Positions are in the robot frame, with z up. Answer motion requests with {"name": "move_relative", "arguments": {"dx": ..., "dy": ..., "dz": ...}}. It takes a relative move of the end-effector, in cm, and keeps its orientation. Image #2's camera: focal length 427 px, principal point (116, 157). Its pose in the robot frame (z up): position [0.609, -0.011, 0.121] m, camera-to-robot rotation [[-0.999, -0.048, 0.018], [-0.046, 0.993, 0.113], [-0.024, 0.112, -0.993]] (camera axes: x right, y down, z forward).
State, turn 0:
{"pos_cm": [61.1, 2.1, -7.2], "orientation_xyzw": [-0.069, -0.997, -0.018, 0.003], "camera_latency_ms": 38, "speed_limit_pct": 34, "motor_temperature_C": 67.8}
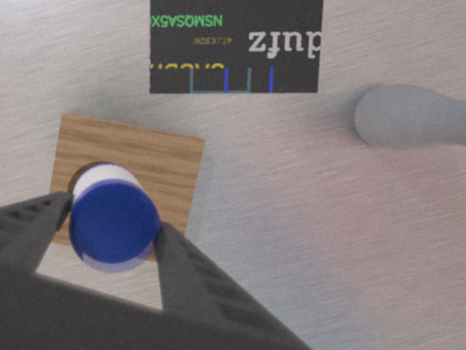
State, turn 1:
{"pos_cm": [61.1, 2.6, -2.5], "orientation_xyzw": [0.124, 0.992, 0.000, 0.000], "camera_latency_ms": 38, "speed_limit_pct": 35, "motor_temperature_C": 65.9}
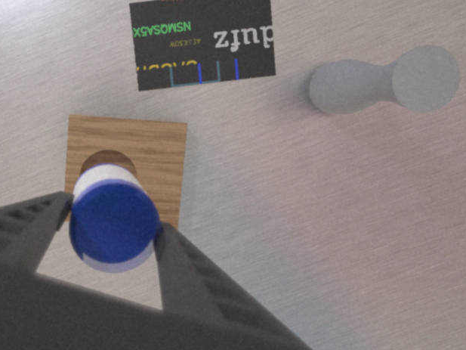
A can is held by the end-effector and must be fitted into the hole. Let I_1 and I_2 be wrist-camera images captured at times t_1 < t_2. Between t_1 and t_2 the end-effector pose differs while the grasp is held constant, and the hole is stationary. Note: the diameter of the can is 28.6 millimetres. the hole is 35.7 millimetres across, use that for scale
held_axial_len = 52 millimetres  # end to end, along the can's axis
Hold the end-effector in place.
{"name": "move_relative", "arguments": {"dx": 0.0, "dy": 0.0, "dz": 0.0}}
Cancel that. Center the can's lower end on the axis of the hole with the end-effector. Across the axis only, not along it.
{"name": "move_relative", "arguments": {"dx": 0.3, "dy": 0.6, "dz": 0.0}}
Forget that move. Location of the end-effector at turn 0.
[61.1, 2.1, -7.2]
